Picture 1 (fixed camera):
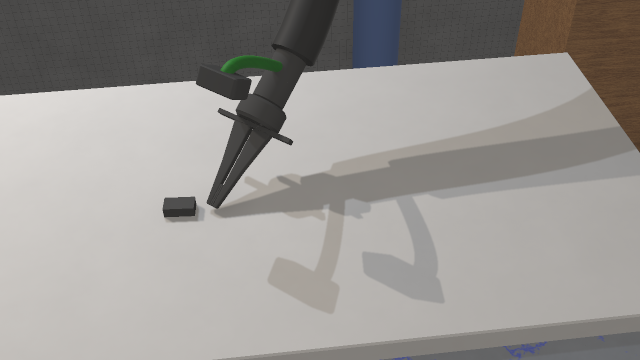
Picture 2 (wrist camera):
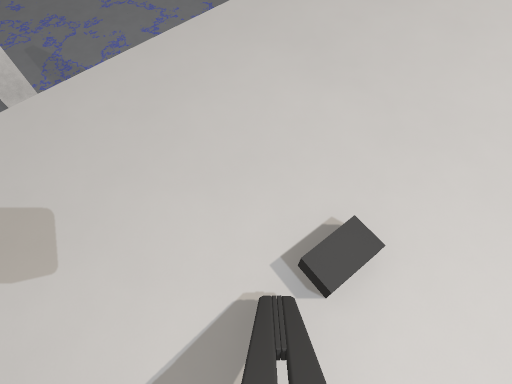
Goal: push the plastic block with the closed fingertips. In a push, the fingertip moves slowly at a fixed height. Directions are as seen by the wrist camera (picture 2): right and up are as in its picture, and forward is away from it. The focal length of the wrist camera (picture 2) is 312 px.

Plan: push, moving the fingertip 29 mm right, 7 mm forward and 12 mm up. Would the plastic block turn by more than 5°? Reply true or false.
true

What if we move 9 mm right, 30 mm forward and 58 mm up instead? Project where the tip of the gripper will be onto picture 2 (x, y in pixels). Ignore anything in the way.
(289, 177)

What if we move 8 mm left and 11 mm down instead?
(258, 324)

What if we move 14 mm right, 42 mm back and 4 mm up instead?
(327, 331)
